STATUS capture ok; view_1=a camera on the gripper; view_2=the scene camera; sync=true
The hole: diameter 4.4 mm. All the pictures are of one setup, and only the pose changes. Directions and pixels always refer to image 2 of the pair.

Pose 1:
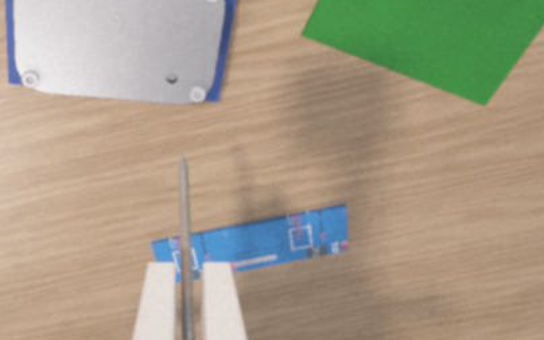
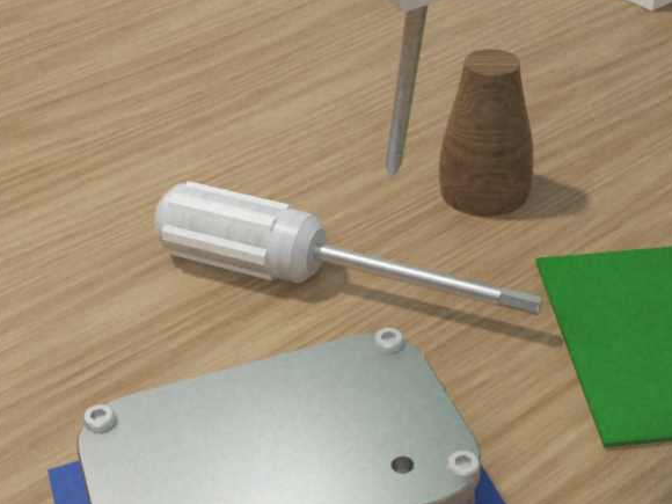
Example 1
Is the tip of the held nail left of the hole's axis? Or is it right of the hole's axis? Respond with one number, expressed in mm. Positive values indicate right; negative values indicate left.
-1.7
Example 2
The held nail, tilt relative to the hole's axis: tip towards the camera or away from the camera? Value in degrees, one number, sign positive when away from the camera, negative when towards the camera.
16
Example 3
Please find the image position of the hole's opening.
(402, 464)
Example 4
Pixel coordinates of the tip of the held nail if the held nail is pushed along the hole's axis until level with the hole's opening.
(393, 453)
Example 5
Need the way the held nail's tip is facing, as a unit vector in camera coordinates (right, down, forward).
[-0.08, 0.55, 0.83]

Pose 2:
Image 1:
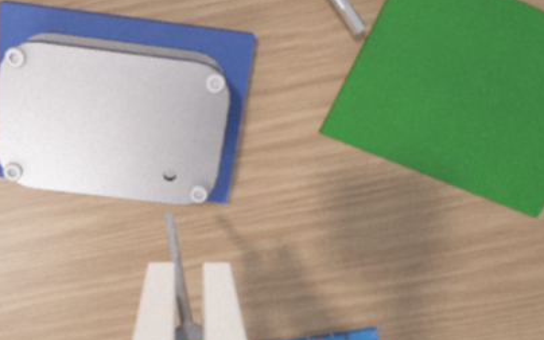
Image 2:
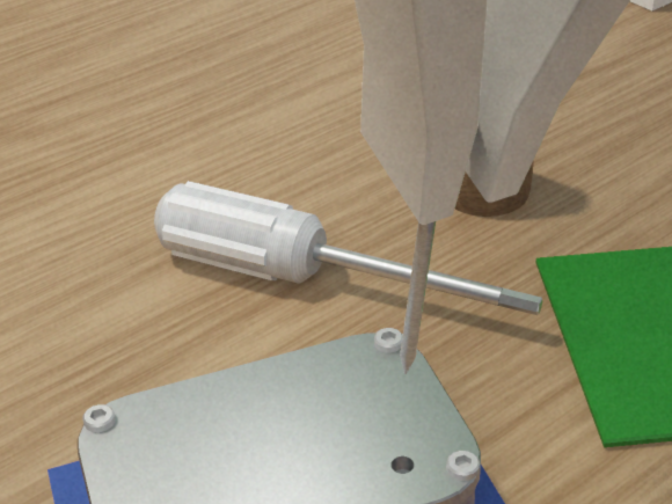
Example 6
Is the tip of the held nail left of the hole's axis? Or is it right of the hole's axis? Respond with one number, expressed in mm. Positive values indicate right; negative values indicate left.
0.5
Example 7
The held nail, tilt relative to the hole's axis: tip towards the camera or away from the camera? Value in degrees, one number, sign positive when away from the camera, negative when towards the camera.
-2
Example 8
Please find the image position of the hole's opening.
(402, 464)
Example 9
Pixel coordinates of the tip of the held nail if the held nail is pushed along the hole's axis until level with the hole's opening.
(405, 468)
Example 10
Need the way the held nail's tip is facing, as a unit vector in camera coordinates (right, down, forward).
[-0.08, 0.78, 0.62]

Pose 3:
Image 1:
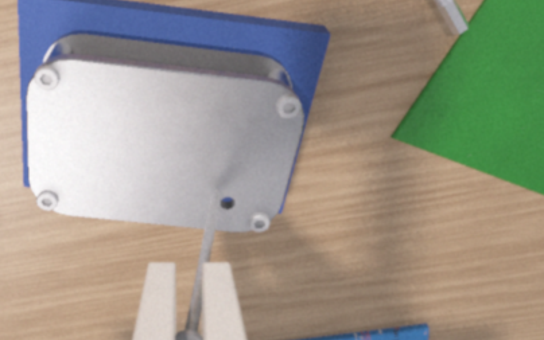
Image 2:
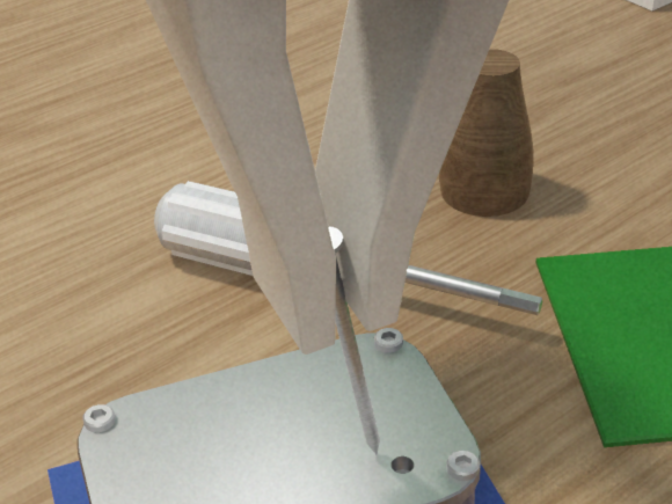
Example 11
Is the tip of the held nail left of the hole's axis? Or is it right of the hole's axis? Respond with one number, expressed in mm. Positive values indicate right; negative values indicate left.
-4.9
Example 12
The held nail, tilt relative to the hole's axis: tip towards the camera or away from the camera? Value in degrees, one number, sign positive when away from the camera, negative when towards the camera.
4
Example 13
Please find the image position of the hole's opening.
(402, 464)
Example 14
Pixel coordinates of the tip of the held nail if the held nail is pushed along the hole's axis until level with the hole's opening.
(376, 454)
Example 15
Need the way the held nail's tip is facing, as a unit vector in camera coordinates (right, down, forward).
[0.16, 0.70, 0.69]

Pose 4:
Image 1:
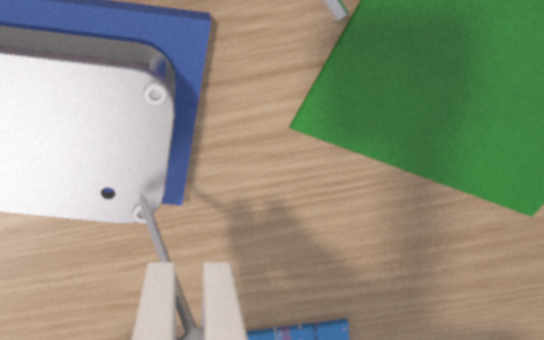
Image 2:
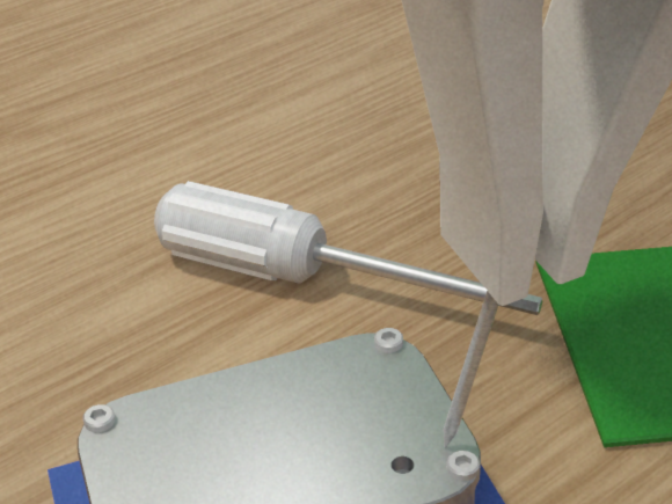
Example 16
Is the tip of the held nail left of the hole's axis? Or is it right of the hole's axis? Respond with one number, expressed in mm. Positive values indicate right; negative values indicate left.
7.9
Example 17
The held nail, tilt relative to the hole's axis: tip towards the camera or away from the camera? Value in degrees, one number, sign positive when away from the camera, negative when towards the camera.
-9
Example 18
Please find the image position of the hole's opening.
(402, 464)
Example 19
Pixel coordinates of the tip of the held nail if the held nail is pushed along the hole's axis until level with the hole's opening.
(445, 447)
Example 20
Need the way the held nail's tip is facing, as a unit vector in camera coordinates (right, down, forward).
[-0.21, 0.83, 0.52]

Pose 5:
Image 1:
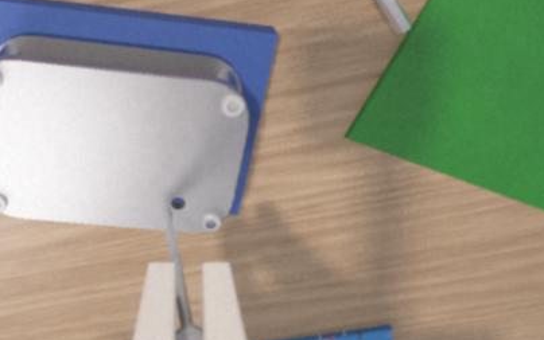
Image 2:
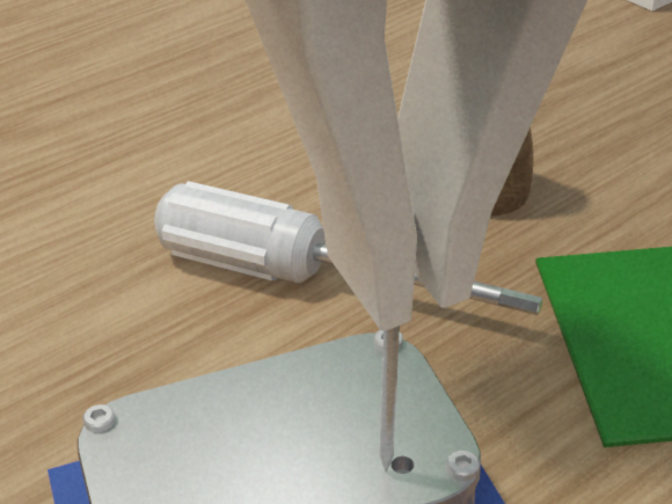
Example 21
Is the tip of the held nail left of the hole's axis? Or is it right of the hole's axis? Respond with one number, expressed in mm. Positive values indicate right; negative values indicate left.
-3.1
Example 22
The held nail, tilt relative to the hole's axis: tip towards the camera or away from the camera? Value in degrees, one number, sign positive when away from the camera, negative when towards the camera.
-7
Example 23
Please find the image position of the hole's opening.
(402, 464)
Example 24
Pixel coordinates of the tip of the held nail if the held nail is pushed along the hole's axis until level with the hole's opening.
(385, 472)
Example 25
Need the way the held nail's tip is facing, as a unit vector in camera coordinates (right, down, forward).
[-0.02, 0.84, 0.54]
